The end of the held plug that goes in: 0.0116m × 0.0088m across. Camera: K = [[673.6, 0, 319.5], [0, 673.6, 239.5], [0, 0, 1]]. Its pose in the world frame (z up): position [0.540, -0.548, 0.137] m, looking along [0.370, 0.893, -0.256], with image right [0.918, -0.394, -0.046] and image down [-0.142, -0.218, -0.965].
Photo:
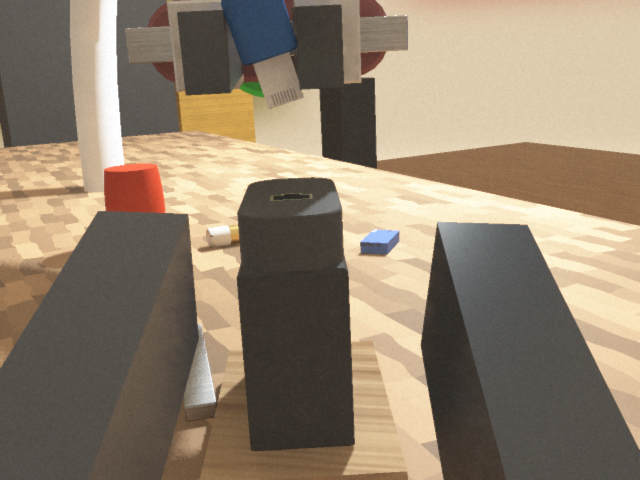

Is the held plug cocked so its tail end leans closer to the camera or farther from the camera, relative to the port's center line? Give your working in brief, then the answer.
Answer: If it were straight, the held plug would be seen about 87° from end-on
It's seen about 78° from end-on
Its tail end leans 87 - 78 = 9° closer to the camera, so its tip points farther from the camera
=> closer
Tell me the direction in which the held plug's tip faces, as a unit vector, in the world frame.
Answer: [0.30, 0.05, -0.95]
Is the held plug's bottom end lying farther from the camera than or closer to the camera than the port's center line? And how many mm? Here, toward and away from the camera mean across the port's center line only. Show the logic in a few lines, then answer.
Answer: Tip at [286, 101], port at [291, 197]
Gap along the axis ≈ 30.8 mm
Pushed straight in, it lands at [291, 197]
Its miss has a component of 0.0 px farther from the camera
Scale that way ≈ 0.59 px/mm
Offset = 0.0 / 0.59 = 0.0 mm
=> 0.0 mm
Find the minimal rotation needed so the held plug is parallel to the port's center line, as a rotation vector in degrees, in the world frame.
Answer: [-3, 17, 0]
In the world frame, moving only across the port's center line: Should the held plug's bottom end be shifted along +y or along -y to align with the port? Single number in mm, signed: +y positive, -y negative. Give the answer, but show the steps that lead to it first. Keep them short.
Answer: Move right ≈ -0.1 mm, along [0.94, -0.35, 0.00]
Move farther from the camera ≈ 0.0 mm, along [0.35, 0.94, 0.00]
y: -0.1 × -0.35 + 0.0 × 0.94 = 0.0 mm
=> 0.0
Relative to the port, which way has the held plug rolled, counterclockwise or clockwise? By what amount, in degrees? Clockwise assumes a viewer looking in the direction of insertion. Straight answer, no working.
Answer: counterclockwise, 1°
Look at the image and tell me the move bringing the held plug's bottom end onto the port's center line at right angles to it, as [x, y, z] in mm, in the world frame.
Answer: [-0.1, 0.0, 0.0]
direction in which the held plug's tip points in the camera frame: [0.30, 0.87, 0.40]
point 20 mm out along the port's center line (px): [287, 135]
